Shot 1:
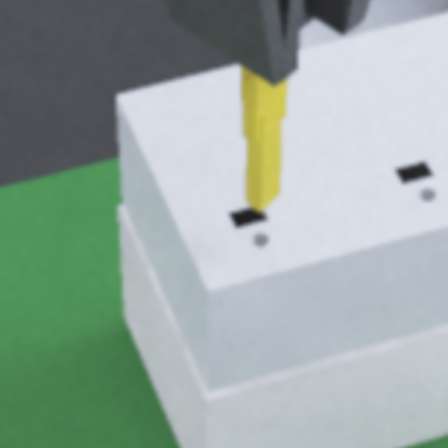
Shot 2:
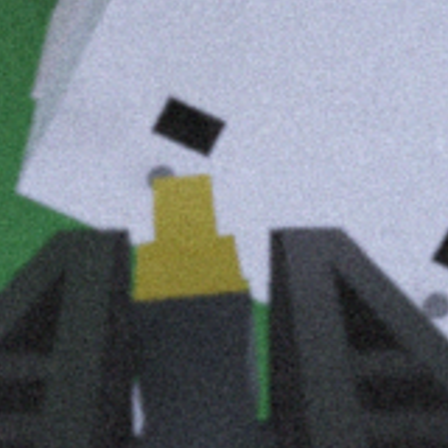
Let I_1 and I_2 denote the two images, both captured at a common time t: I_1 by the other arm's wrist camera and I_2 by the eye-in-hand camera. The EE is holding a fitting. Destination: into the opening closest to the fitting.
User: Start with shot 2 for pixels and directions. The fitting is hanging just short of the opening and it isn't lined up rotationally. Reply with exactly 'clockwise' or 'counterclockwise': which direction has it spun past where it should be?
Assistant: counterclockwise
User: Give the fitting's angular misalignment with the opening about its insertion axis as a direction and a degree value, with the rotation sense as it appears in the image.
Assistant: anticlockwise 31.3 deg
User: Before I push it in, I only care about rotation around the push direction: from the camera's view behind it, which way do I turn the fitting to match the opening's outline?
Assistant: Clockwise
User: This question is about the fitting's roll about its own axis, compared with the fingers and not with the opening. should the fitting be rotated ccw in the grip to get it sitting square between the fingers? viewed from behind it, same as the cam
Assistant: no
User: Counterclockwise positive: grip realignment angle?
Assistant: -4.6°
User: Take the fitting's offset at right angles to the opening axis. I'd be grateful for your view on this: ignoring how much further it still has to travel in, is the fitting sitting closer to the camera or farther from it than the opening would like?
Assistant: farther
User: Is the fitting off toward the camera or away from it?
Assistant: away
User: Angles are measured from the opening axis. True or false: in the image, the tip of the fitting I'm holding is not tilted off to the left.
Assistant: False
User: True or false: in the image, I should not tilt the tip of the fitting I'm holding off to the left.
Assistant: True
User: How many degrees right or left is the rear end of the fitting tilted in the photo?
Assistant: 1.6° right.
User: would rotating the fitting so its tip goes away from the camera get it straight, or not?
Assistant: no
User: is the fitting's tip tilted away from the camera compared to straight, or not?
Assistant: yes
